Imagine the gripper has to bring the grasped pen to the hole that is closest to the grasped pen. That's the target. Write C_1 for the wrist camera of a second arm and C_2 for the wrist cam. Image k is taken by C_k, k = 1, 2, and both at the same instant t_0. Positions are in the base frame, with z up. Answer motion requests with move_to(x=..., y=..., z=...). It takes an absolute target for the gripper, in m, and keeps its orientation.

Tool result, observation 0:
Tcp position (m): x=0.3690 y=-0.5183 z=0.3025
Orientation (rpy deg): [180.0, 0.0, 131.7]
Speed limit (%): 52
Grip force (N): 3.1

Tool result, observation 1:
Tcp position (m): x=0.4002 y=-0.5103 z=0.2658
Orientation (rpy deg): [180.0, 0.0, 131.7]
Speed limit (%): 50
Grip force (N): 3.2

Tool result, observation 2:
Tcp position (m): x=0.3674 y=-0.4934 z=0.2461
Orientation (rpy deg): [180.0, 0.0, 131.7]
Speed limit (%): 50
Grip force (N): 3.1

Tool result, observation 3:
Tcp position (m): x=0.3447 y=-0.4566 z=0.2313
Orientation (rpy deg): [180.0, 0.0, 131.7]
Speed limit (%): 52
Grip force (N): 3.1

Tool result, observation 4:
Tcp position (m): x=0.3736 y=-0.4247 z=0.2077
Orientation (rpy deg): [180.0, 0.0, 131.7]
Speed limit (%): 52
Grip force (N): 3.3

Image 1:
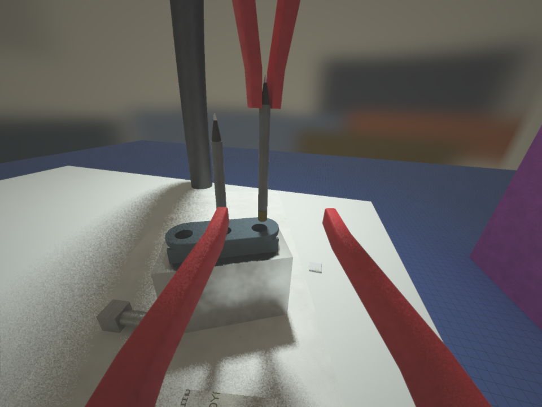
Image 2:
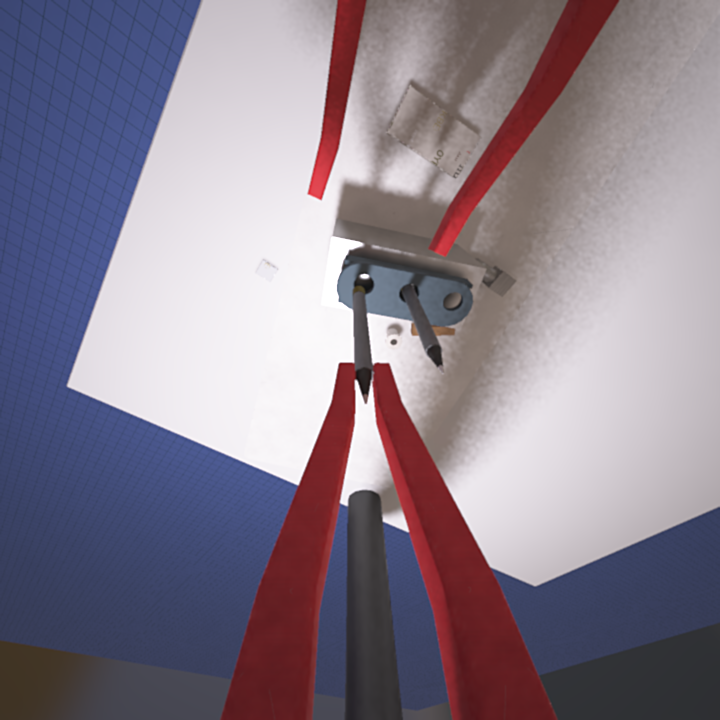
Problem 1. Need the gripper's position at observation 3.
x=0.3447 y=-0.4566 z=0.2313
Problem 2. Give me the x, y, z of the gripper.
x=0.3736 y=-0.4247 z=0.2077
